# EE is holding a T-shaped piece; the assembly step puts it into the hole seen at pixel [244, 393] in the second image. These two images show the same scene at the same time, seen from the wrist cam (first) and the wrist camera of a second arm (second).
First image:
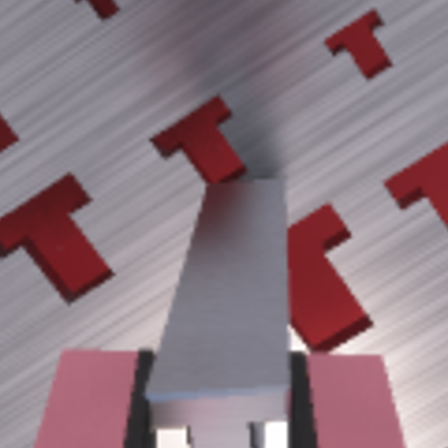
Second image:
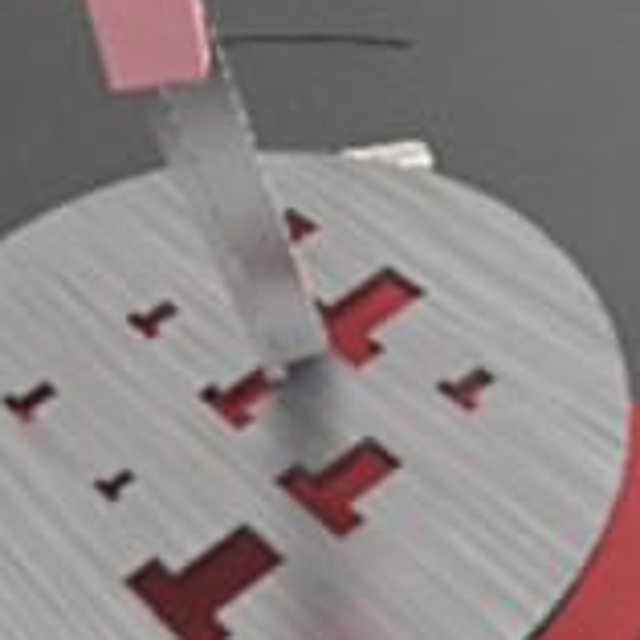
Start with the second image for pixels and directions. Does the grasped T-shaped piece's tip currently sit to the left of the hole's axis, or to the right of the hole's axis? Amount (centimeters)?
right, 1.5 cm
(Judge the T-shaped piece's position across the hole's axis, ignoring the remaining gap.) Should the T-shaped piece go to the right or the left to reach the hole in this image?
The left
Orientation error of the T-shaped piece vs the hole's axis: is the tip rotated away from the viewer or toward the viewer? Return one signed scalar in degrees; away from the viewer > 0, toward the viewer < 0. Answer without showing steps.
2
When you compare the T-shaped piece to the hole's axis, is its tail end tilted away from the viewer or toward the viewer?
toward
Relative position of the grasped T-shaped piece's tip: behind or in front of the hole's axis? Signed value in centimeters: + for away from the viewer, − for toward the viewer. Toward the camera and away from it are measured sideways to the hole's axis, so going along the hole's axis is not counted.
0.7
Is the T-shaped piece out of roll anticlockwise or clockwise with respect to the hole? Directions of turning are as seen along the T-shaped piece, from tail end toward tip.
clockwise
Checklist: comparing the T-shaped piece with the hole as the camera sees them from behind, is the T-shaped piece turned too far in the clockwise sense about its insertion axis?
Yes
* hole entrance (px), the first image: (207, 150)
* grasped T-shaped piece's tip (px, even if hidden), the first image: (249, 217)
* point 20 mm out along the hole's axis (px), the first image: (205, 183)
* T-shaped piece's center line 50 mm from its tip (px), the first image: (240, 301)
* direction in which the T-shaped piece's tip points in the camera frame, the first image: [0.05, -0.13, 0.99]
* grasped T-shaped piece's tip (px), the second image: (295, 349)
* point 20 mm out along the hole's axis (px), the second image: (226, 331)
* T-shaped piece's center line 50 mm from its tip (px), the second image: (227, 185)
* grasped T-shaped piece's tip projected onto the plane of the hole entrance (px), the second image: (297, 357)
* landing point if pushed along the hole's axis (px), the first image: (249, 212)
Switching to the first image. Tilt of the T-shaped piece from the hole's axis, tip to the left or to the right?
right
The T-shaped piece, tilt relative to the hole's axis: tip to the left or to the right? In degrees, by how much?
right, 3°
